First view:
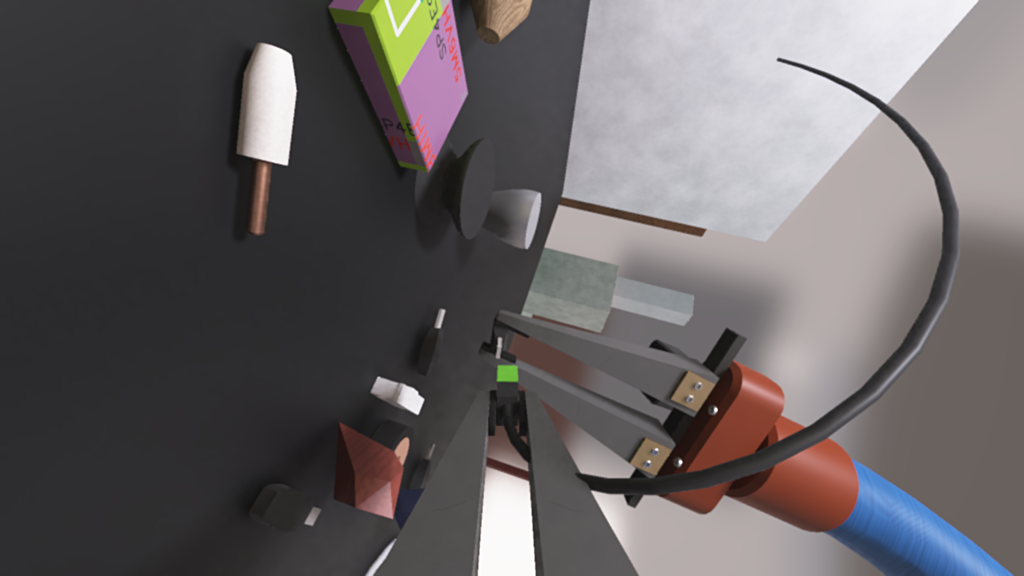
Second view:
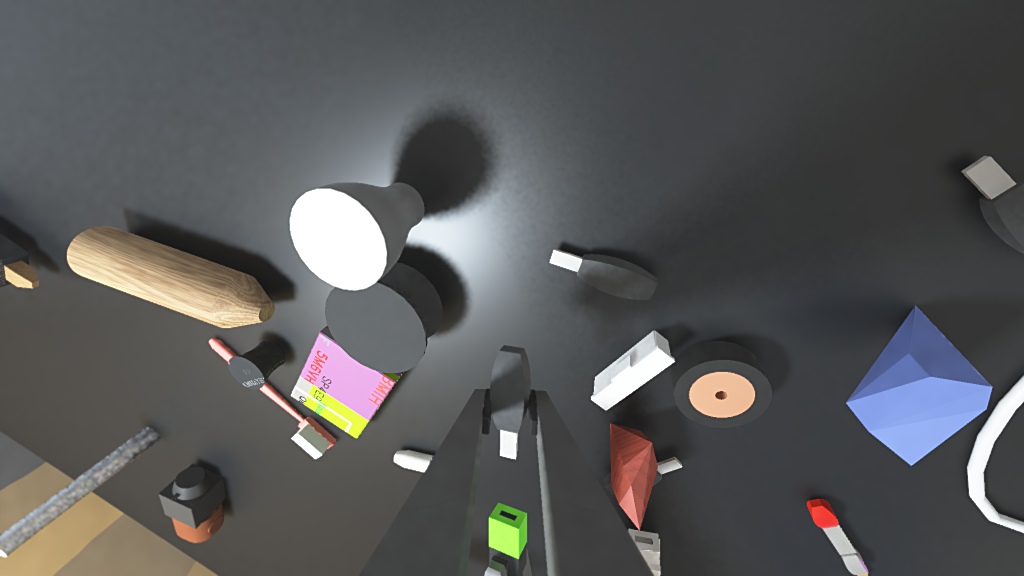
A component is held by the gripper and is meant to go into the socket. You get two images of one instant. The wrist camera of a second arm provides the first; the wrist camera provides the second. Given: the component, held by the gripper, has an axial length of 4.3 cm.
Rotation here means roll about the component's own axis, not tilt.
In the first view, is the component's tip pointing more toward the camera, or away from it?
Toward
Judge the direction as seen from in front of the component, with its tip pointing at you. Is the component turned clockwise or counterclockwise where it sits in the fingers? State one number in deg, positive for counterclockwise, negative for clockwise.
17
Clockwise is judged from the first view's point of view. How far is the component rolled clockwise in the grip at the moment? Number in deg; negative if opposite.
-17
